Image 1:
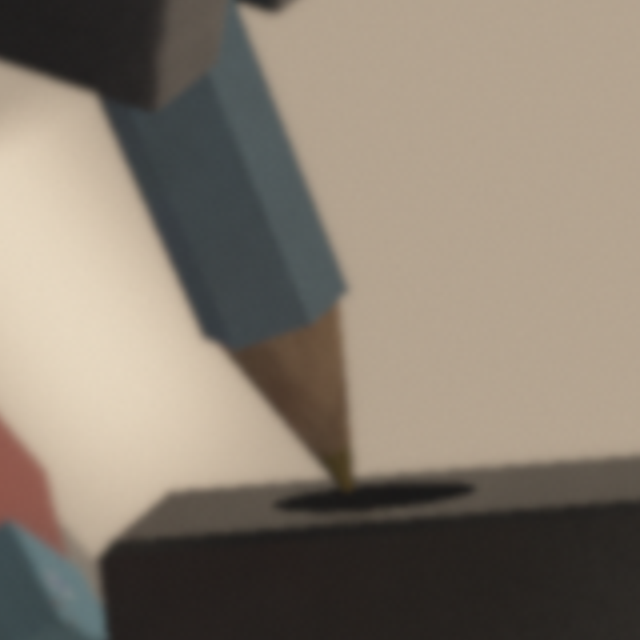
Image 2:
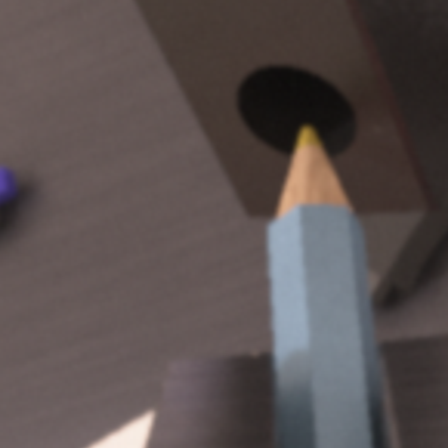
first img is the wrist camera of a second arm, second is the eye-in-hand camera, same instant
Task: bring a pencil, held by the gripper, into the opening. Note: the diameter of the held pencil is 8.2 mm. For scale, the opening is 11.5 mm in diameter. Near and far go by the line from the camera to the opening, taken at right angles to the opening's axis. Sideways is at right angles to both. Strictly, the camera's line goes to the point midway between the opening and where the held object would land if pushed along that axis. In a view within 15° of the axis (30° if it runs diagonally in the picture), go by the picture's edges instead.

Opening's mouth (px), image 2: [296, 113]
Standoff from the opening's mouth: 0.7 mm
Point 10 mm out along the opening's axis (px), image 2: [259, 190]
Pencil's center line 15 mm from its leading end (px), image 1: [244, 239]
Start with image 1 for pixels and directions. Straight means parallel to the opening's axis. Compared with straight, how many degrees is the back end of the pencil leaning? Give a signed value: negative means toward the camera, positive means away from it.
-17°
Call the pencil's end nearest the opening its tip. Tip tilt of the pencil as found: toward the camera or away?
As found, the tip is tilted 17° away from the camera.
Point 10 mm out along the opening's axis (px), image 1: [359, 317]
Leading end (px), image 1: [348, 487]
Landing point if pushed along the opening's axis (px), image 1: [349, 500]
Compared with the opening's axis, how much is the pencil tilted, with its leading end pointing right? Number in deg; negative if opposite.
16
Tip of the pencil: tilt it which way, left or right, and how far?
16° to the left
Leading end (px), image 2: [307, 130]
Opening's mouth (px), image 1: [375, 496]
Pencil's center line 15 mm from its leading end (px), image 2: [319, 271]
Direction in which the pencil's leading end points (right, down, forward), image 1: [0.28, 0.85, 0.45]
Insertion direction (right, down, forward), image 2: [0.21, -0.68, 0.70]
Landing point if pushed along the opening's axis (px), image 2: [310, 125]
